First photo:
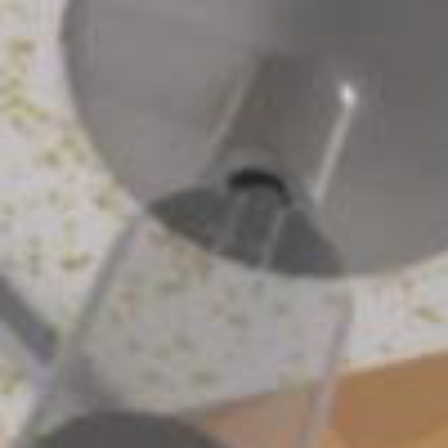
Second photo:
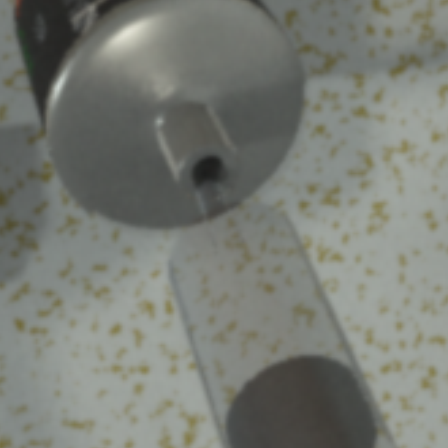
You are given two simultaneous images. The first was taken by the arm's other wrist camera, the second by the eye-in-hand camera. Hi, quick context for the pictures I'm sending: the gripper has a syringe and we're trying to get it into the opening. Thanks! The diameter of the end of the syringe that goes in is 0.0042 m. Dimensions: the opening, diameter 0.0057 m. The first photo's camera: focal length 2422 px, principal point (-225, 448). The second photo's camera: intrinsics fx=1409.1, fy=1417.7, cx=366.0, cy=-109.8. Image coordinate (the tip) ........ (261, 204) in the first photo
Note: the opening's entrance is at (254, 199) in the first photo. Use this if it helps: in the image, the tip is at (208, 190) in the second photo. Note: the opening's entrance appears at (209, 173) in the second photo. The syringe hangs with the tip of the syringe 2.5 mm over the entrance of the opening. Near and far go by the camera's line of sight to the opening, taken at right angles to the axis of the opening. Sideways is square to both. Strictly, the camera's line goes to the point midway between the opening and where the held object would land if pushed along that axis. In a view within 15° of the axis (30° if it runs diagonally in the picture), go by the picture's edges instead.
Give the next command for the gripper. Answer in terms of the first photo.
Swing the syringe's rear end 6° away from the camera, pivoting on its tip. Move the syringe 0.7 mm left and 1.5 mm away from the camera. Then guide it straight in.
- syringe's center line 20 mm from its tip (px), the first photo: (215, 324)
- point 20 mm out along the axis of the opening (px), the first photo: (199, 338)
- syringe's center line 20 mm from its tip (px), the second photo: (240, 274)
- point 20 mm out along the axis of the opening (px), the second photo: (243, 241)
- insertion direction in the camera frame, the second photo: [-0.33, -0.28, 0.90]
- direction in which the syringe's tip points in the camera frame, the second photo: [-0.32, -0.38, 0.87]
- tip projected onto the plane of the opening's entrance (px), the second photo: (204, 182)
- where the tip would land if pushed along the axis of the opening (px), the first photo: (268, 187)
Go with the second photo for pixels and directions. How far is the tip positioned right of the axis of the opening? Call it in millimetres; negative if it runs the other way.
-1.3
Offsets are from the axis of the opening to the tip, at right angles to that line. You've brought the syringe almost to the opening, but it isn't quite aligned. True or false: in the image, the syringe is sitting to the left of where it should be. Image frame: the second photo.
True
